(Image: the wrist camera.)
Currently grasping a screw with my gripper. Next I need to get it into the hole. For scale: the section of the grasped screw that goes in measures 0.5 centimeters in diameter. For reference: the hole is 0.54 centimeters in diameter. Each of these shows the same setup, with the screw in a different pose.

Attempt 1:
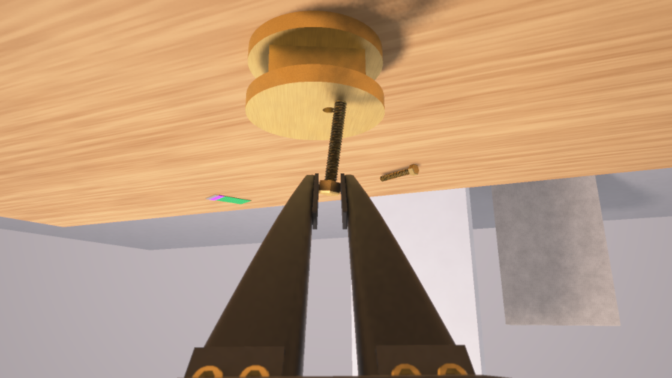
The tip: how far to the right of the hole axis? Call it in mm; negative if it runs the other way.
4.5

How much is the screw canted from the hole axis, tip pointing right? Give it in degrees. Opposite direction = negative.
8
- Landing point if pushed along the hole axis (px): (340, 101)
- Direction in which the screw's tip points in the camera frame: [0.13, -0.98, 0.18]

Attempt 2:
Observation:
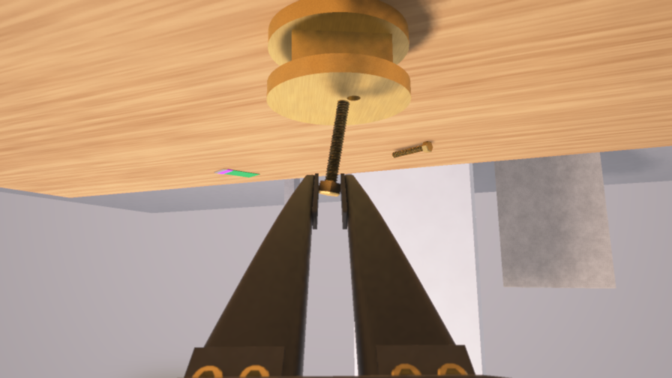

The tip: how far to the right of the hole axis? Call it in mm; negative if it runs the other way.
-3.8

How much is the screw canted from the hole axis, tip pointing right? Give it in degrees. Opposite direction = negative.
9
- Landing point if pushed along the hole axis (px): (343, 95)
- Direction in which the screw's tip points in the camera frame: [0.16, -0.98, 0.13]
